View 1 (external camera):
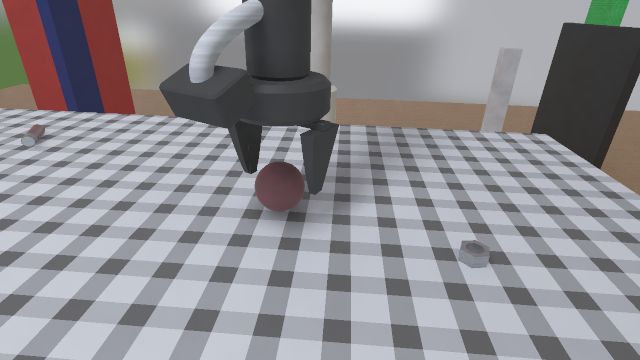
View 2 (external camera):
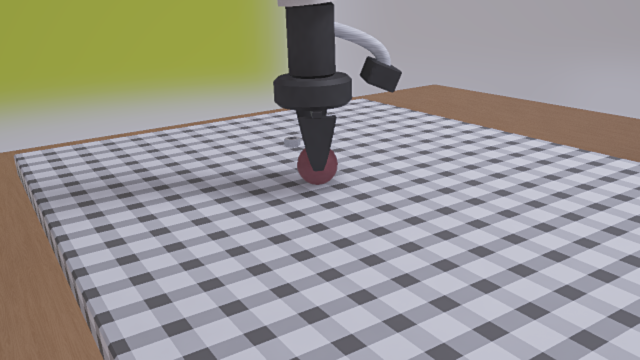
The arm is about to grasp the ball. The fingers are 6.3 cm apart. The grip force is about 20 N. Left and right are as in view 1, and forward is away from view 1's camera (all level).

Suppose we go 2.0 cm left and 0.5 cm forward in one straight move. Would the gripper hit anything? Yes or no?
Yes
